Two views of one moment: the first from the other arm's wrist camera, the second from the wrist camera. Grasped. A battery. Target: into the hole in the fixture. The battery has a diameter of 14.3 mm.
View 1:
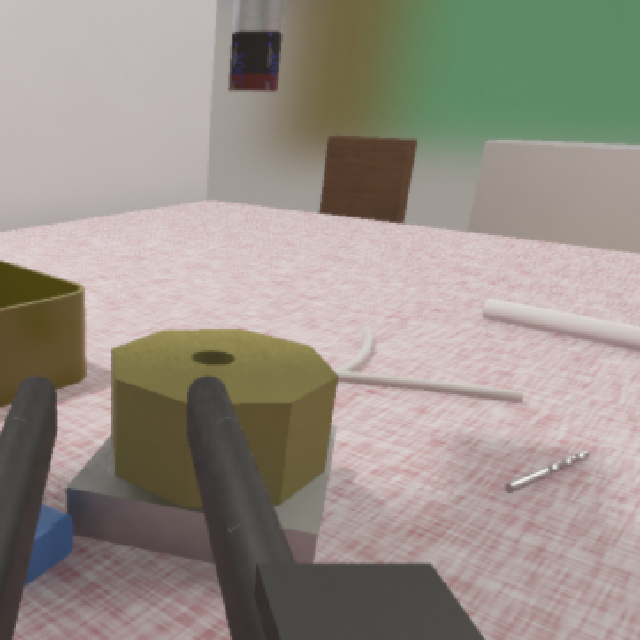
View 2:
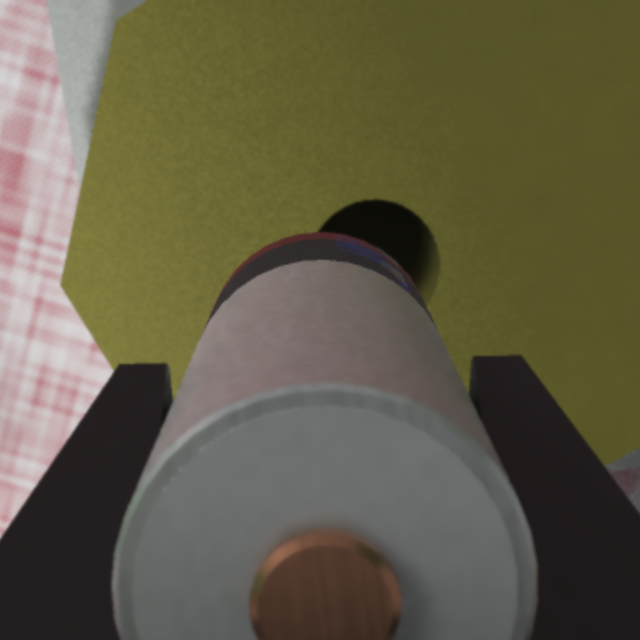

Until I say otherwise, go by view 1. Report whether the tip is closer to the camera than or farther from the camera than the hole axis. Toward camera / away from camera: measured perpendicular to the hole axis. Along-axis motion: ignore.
Farther
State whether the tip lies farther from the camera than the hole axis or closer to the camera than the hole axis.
Farther
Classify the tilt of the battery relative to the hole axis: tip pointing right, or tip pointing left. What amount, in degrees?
0.0°
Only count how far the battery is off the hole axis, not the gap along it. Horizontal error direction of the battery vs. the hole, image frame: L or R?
R
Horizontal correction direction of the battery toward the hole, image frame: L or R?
L
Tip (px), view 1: [252, 91]
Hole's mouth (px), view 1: [213, 357]
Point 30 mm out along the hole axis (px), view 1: [218, 269]
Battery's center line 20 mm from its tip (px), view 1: [258, 13]
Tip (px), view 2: [319, 346]
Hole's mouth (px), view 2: [374, 267]
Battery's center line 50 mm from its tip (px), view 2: [324, 597]
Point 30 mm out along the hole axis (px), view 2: [385, 304]
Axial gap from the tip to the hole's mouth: 82.2 mm
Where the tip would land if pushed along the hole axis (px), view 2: [317, 224]
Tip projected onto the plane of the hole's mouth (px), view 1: [232, 354]
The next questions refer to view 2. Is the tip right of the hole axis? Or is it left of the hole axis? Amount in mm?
Left, 6.5 mm
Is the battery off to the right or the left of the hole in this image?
The left
